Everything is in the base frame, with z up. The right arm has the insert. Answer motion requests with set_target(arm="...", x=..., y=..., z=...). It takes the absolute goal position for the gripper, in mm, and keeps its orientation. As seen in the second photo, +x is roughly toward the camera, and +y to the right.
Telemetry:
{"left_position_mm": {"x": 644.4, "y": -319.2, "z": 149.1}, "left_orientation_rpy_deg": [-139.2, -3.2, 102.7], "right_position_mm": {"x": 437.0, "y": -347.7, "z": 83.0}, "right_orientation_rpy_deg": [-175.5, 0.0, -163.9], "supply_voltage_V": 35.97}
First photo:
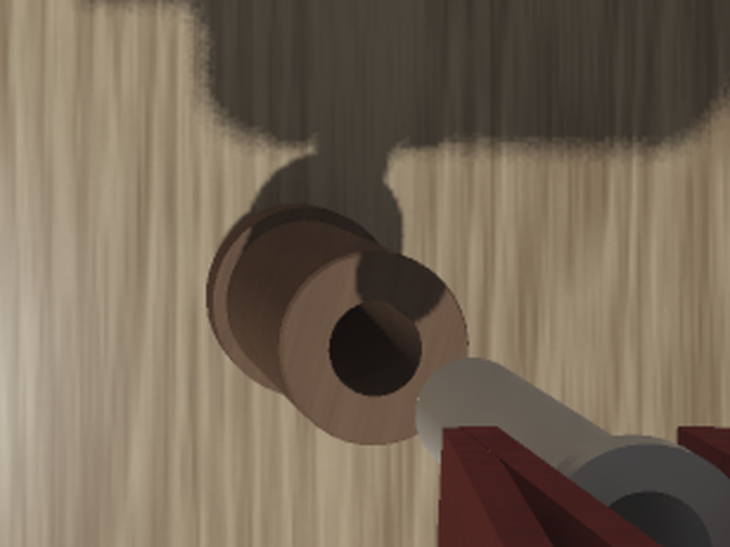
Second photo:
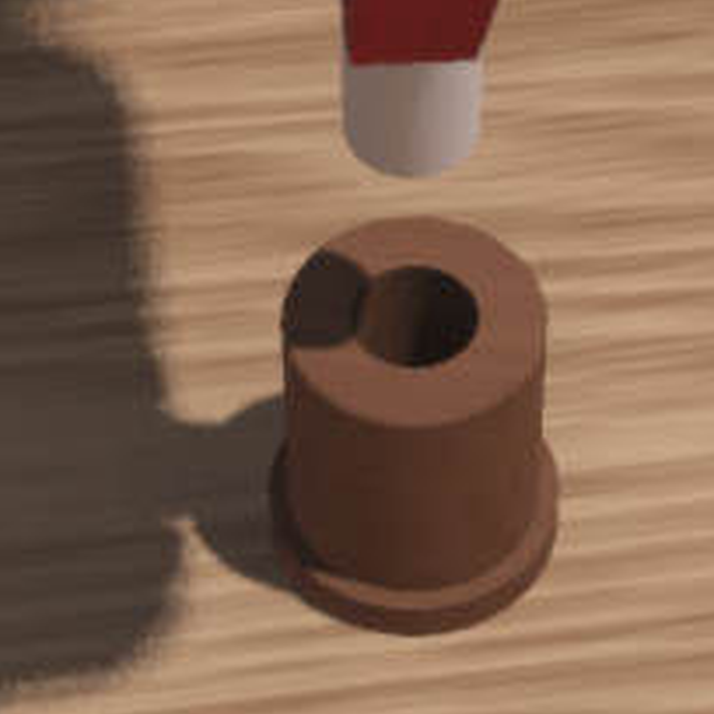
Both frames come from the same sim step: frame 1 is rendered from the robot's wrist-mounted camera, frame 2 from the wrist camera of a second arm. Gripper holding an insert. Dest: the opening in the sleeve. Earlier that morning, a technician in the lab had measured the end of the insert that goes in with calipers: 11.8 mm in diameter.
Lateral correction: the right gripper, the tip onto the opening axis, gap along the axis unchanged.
set_target(arm="right", x=436.1, y=-347.5, z=83.0)

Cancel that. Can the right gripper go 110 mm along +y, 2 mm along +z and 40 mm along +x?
set_target(arm="right", x=477.0, y=-237.7, z=85.0)
